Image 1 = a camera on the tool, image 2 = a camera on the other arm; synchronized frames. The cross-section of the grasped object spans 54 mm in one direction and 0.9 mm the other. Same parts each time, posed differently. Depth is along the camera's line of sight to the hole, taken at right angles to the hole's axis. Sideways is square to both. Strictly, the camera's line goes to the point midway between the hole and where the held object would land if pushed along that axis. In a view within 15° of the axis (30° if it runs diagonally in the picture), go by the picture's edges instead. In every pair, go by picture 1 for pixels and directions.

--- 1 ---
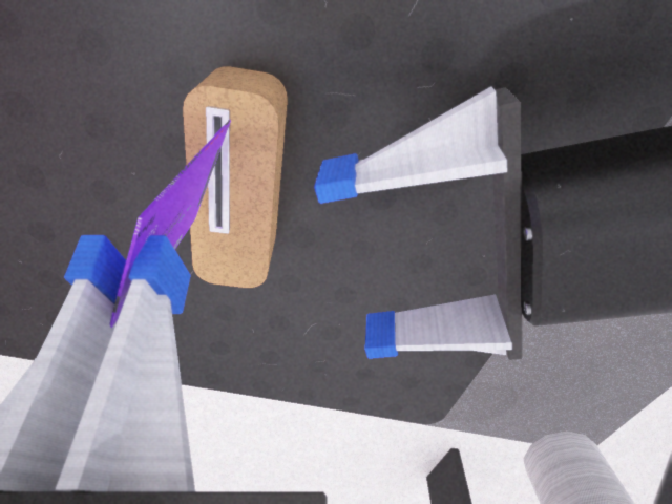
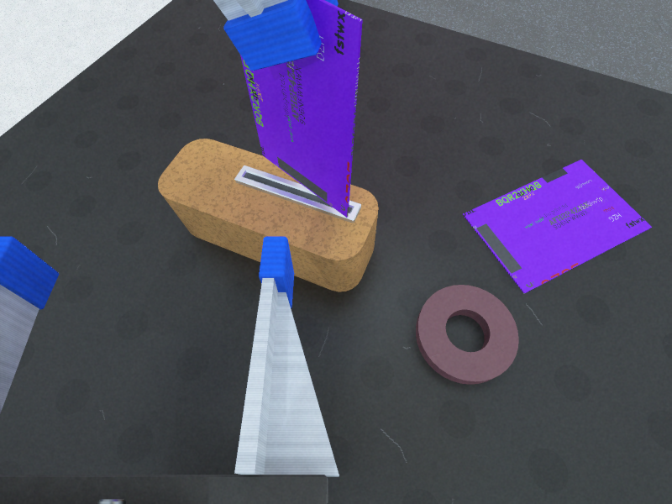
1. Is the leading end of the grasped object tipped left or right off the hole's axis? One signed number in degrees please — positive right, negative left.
3
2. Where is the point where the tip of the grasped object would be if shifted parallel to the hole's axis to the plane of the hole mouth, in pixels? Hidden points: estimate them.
x=212, y=169

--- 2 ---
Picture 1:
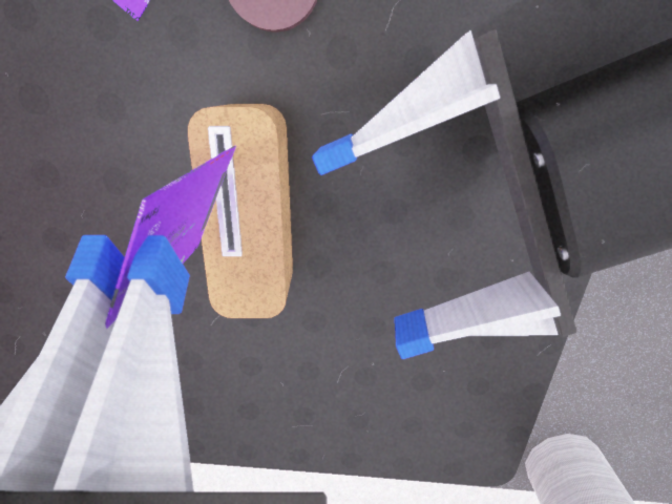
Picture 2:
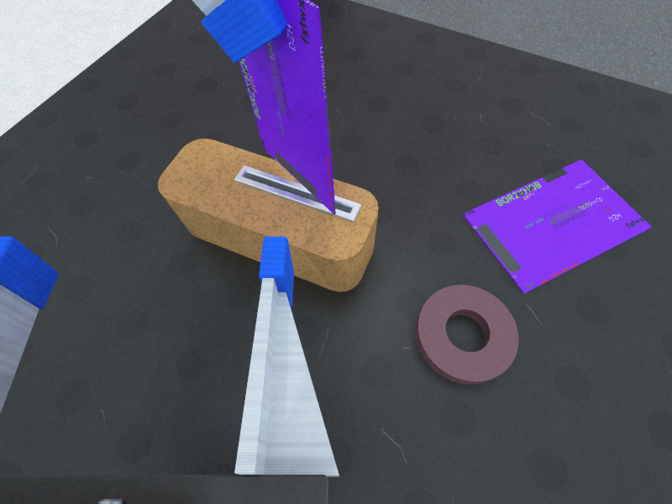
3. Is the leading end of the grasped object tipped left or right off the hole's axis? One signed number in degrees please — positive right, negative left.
2
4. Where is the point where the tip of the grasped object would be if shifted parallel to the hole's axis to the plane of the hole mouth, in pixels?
x=217, y=196

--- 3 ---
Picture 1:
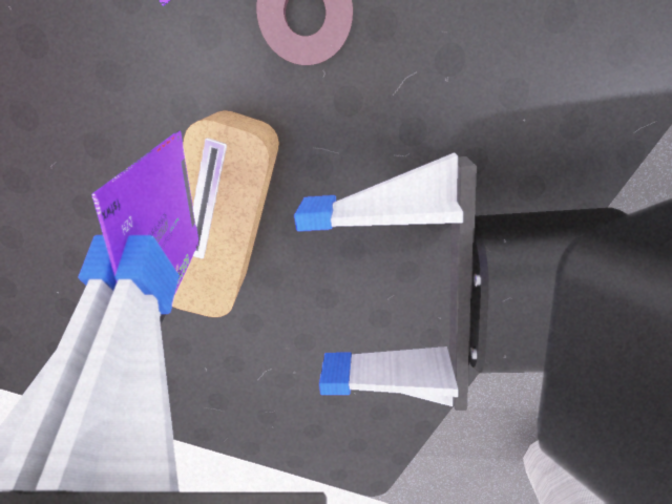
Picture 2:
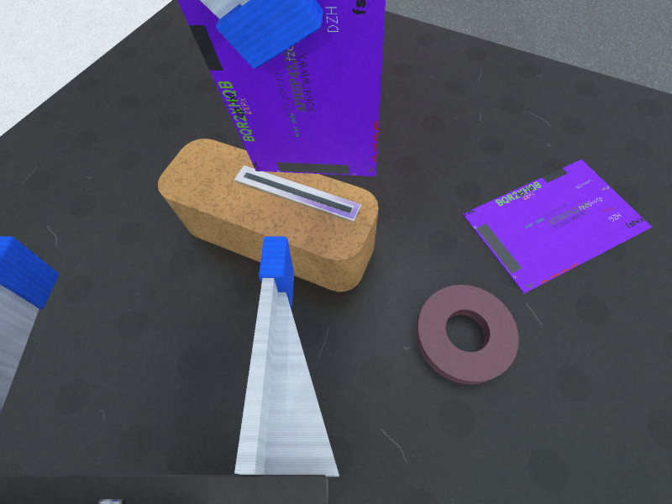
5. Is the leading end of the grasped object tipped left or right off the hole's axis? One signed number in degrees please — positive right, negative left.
-6
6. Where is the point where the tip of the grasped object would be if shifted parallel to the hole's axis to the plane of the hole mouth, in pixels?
x=197, y=183

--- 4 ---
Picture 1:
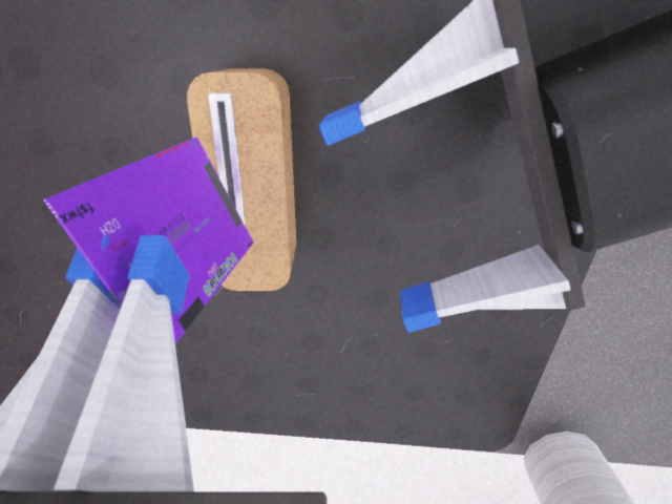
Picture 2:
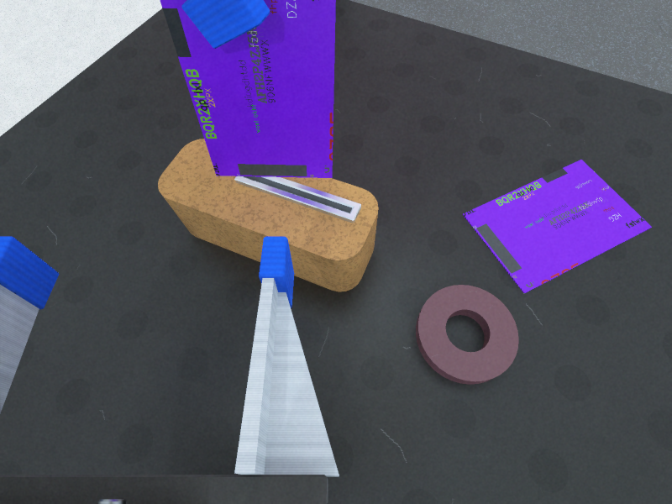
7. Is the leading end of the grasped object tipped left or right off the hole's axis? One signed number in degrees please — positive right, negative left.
8
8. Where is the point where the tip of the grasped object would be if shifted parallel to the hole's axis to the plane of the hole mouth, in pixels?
x=228, y=189

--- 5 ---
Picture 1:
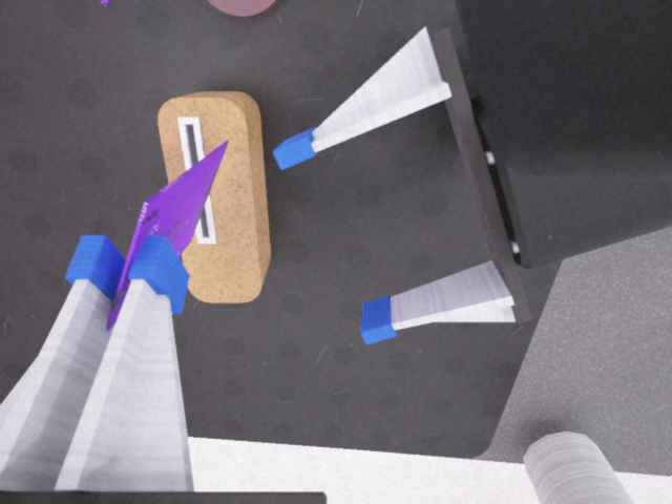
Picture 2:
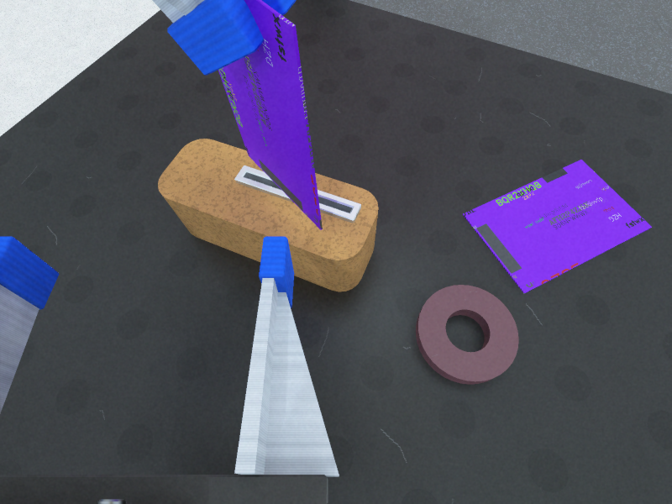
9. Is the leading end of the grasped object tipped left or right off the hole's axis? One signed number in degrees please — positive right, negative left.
0
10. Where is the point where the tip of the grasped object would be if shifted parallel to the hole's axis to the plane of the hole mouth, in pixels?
x=213, y=187
